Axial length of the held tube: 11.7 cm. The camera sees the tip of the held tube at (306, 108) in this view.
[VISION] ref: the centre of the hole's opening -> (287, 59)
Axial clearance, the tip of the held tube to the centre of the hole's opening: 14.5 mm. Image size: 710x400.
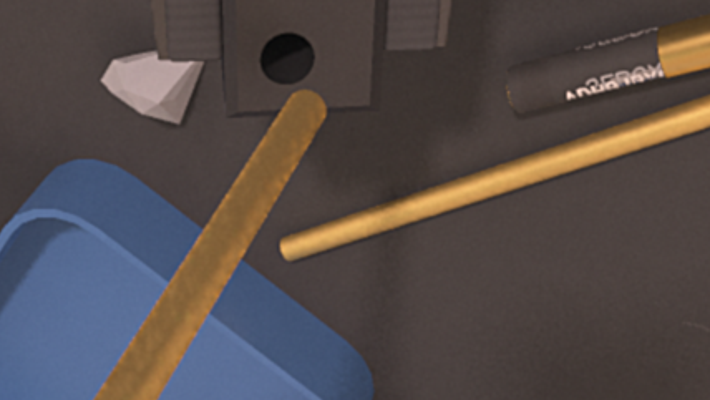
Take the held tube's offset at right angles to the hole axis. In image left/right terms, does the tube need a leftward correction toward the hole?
Yes
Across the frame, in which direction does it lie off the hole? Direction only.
right
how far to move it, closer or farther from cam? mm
closer, 2.3 mm
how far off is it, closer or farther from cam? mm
farther, 2.3 mm
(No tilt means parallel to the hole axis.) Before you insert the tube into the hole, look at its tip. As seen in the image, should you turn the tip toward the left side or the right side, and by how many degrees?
The left side, 20 degrees
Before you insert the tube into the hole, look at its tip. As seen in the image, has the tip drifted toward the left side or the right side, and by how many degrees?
The right side, 20 degrees
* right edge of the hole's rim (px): (314, 53)
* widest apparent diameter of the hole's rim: 56 px
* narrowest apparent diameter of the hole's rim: 51 px
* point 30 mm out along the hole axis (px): (301, 144)
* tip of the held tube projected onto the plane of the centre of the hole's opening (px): (299, 69)
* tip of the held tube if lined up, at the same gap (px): (293, 97)
